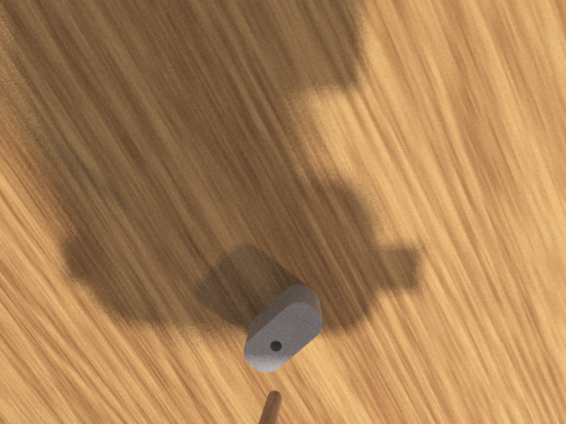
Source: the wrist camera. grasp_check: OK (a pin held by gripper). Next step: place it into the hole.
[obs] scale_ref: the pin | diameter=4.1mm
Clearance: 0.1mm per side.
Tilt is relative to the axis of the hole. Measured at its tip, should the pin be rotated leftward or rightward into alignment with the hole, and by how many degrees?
Leftward, 7°

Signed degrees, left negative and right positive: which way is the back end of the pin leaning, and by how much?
-7°
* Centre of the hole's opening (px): (275, 346)
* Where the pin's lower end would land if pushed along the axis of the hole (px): (279, 339)
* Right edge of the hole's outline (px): (281, 346)
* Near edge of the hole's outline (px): (276, 340)
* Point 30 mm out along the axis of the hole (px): (268, 416)

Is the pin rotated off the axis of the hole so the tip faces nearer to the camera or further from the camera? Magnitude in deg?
15° further

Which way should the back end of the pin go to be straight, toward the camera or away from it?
Away from the camera, by 15°.

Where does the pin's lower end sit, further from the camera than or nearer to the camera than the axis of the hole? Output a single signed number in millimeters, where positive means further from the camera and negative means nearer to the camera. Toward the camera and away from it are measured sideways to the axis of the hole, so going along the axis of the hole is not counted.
-2.8

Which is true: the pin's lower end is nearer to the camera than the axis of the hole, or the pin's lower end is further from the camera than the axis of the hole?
Nearer
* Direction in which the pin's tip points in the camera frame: [0.13, 0.08, 0.99]
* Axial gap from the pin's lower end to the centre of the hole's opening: 26.5 mm
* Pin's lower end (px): (274, 398)
